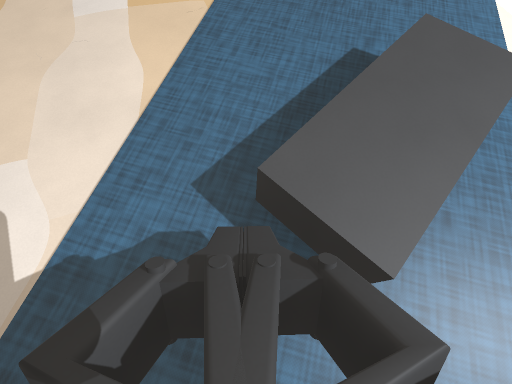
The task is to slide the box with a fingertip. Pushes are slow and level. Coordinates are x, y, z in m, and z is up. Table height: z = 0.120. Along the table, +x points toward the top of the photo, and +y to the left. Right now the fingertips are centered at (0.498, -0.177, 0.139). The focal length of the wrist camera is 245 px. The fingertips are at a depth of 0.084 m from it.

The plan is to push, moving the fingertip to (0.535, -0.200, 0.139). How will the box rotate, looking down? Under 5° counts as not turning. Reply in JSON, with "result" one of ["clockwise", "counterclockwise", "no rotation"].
{"result": "clockwise"}

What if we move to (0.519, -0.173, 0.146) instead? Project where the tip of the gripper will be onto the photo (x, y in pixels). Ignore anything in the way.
(234, 186)

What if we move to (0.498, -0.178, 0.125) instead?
(248, 258)
